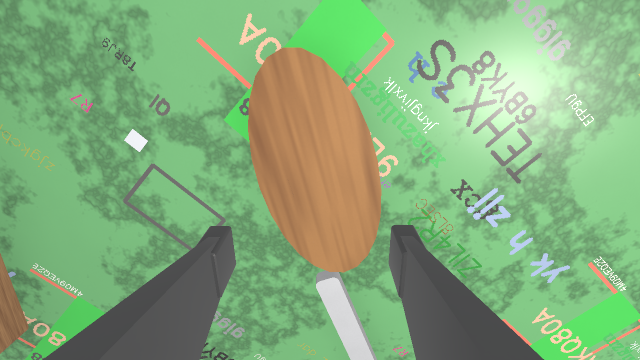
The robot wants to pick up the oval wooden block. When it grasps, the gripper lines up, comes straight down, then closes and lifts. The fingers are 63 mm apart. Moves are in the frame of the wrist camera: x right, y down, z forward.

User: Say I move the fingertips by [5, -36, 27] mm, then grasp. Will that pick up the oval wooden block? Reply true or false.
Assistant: false
